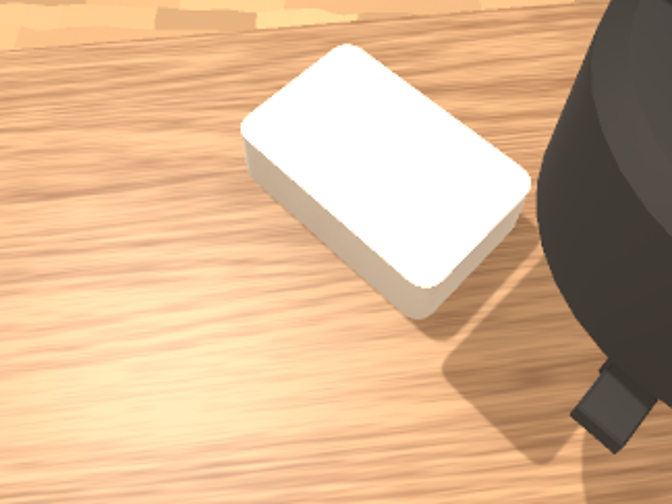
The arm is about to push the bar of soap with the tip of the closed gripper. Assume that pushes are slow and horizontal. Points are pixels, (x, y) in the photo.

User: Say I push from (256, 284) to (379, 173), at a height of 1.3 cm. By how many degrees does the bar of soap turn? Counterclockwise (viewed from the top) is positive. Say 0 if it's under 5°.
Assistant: 0
